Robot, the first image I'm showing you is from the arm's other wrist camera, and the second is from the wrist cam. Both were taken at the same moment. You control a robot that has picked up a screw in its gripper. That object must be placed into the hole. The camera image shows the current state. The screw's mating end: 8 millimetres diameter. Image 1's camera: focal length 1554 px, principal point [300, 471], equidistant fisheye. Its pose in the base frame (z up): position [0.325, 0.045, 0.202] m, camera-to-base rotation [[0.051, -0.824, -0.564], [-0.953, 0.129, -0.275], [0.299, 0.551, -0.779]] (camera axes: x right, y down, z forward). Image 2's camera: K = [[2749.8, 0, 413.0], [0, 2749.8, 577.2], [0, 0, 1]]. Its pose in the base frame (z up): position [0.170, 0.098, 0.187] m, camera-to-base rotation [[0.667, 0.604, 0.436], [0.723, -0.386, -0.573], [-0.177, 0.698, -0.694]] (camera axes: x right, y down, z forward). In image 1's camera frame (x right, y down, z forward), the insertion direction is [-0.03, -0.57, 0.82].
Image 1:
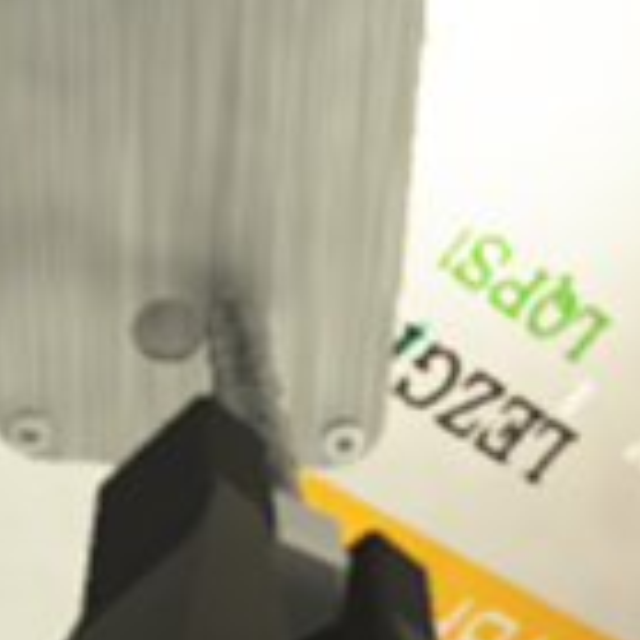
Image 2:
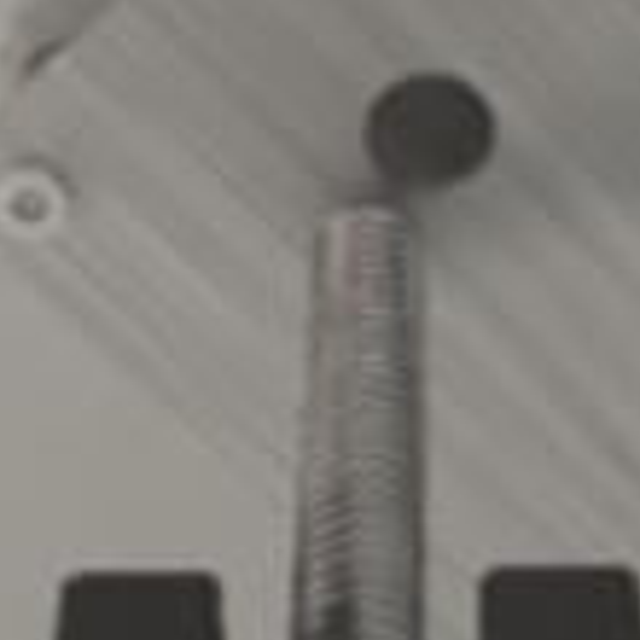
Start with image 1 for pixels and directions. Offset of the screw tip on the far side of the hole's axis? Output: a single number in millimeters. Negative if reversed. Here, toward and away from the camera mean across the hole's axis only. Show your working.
Image 1: leading end at [236, 319], hole at [168, 331]
Image 2: leading end at [368, 252], hole at [430, 133]
Let g be the gap along the axis, d the offset away from image 1's camera, and s the offset to the right in image 1
s ≈ 8.2 mm
In image 1 it looks -2.2 mm out along the axis: 0.49 g + 0.87 d - 0.04 s = -2.2
In image 2 it looks 7.5 mm out along the axis: 0.43 g - 0.73 d + 0.53 s = 7.5
Solving: g = 1.9 mm, d = -3.2 mm
Final answer: -3.2
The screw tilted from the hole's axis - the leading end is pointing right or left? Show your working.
Leading end at [236, 319]
20 mm back along its center line: [248, 401]
If it were straight, that would be at [235, 407]
The difference has a component of 13.1 px right
At about 9.17 px/mm, that's 13.1 / 9.17 = 1.4 mm
Its tail end leans asin(1.4 / 20) = 4° that way, so its leading end points left
Final answer: left
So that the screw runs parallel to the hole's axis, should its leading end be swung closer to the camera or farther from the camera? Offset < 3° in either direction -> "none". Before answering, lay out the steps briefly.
Leading end at [236, 319]
20 mm back along its center line: [248, 401]
If it were straight, that would be at [235, 407]
The difference has a component of 6.3 px closer to the camera
At about 7.79 px/mm, that's 6.3 / 7.79 = 0.8 mm
Its tail end leans asin(0.8 / 20) = 2° that way, so its leading end points farther from the camera
Final answer: none
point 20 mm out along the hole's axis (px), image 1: [159, 419]
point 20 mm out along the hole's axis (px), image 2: [441, 278]
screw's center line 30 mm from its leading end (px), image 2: [360, 528]
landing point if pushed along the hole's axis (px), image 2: [367, 239]
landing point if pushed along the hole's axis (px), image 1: [236, 311]
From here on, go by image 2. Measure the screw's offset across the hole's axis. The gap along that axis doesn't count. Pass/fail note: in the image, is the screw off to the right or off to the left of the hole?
Off to the left
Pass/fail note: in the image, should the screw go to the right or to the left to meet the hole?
To the right
